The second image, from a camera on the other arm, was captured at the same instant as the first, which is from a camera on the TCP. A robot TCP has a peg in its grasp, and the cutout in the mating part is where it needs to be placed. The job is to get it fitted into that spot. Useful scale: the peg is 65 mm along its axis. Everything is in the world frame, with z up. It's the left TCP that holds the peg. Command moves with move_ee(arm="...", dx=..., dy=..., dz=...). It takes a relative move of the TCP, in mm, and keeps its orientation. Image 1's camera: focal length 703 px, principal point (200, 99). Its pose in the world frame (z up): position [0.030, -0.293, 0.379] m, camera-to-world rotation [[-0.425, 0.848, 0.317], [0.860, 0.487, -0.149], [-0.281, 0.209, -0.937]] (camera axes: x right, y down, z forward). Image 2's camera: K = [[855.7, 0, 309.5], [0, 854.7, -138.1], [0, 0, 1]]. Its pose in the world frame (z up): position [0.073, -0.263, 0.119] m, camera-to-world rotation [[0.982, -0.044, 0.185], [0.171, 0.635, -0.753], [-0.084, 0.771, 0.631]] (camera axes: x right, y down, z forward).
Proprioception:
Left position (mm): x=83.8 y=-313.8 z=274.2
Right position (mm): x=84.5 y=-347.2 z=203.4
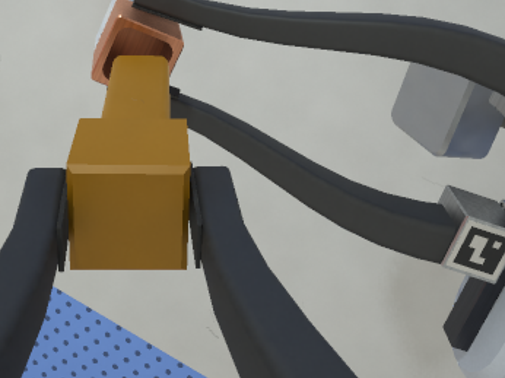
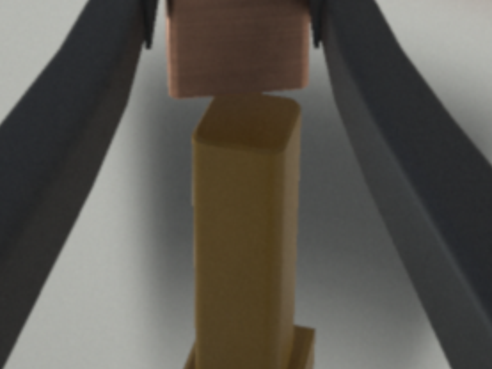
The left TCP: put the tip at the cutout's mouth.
move_ee(arm="left", dx=-1.8, dy=-4.7, dz=-6.8)
